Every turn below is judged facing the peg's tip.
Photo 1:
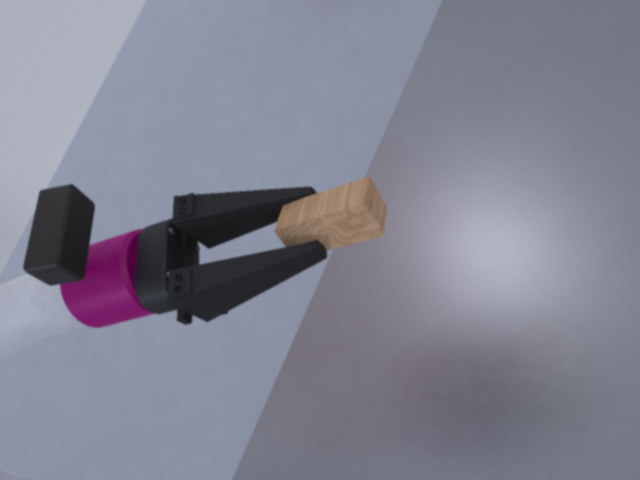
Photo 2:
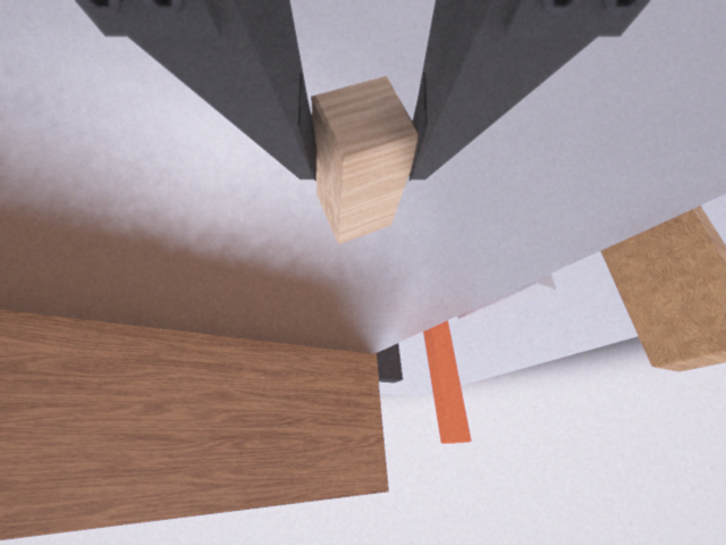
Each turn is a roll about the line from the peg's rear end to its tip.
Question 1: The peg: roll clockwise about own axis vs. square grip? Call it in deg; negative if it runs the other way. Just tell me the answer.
+23
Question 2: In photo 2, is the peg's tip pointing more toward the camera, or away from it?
away
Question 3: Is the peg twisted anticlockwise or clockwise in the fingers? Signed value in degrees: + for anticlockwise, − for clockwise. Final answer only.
-23
